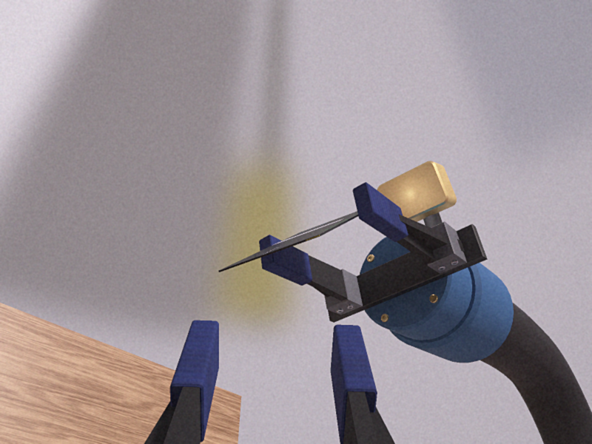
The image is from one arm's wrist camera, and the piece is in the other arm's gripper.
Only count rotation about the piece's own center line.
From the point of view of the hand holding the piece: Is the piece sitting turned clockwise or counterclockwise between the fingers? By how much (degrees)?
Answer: 7° counterclockwise
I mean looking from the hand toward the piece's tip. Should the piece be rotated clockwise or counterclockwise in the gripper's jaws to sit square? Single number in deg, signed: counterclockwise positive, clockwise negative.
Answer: -7
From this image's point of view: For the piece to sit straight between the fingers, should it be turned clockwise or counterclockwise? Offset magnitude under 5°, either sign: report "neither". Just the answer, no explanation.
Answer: counterclockwise
